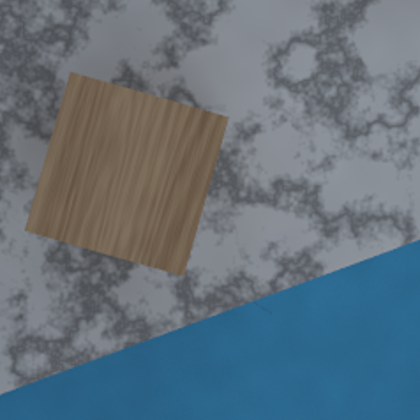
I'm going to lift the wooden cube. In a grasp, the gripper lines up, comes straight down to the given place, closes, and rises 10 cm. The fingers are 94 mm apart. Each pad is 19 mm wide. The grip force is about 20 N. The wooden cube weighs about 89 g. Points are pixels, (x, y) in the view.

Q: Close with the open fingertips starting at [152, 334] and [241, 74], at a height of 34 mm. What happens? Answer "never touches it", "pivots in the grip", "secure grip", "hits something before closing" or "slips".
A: secure grip
